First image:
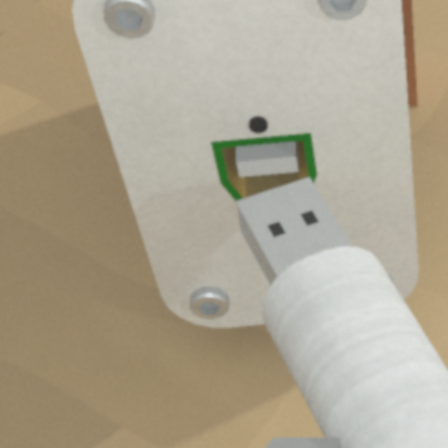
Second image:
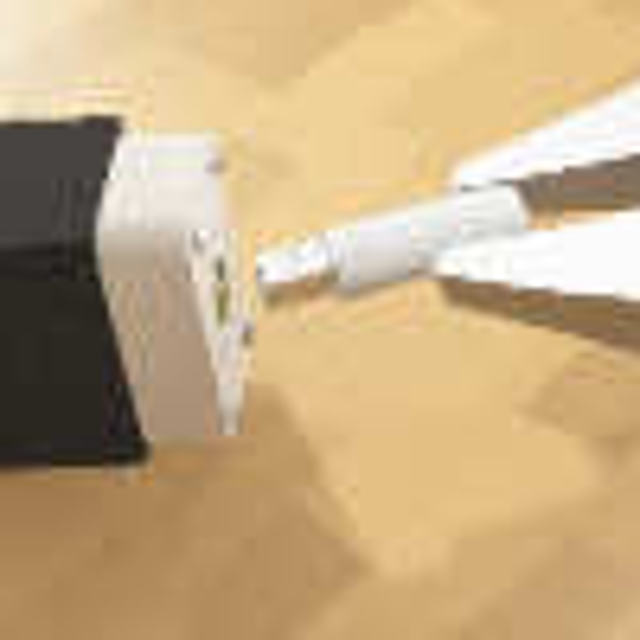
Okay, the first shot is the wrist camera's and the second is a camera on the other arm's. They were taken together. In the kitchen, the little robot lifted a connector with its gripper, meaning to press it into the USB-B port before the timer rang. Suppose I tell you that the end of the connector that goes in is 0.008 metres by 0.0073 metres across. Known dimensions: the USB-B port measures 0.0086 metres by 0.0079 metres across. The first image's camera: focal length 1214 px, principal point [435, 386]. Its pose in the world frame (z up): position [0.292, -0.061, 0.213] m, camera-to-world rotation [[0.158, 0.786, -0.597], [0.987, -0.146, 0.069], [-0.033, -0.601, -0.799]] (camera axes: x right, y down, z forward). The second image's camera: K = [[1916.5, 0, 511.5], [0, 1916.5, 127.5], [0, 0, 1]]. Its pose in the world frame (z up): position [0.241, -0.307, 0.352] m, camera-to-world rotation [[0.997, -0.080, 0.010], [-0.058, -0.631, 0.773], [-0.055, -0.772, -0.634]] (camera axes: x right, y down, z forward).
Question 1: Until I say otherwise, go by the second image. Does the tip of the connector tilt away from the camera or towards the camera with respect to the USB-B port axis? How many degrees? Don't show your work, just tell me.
16 deg towards
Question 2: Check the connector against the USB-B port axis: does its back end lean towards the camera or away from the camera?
away
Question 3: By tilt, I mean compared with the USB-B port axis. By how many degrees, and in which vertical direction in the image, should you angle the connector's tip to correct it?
14° up
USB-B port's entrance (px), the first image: [267, 171]
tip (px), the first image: [275, 213]
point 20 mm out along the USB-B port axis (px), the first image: [270, 312]
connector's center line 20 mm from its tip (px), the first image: [353, 348]
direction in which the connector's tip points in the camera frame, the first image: [-0.44, -0.72, 0.54]
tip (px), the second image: [262, 286]
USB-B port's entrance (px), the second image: [222, 294]
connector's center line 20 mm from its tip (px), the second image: [373, 255]
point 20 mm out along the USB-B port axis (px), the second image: [337, 289]
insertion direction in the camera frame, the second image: [-1.00, 0.04, 0.04]
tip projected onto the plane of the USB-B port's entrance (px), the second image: [222, 288]
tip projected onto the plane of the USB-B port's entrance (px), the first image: [274, 167]
